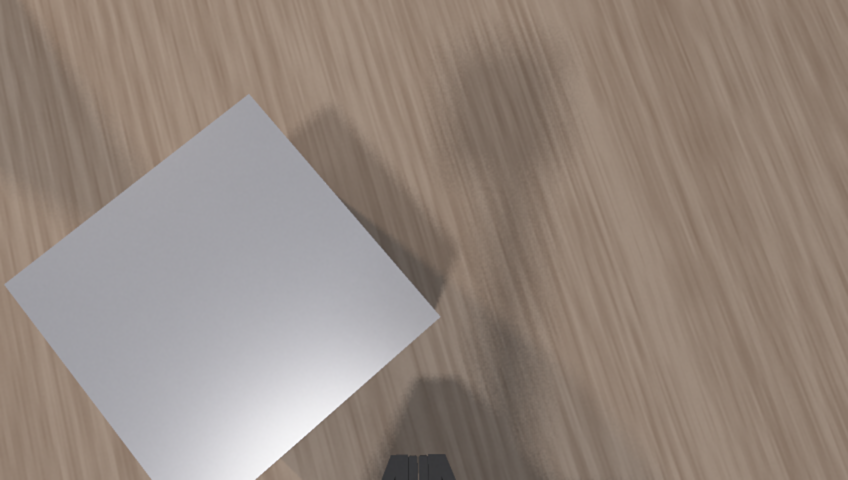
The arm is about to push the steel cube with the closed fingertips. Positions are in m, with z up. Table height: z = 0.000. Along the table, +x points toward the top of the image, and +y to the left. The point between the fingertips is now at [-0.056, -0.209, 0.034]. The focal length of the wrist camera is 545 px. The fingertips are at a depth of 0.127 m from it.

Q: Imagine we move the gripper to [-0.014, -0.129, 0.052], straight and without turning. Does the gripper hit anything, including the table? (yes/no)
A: yes
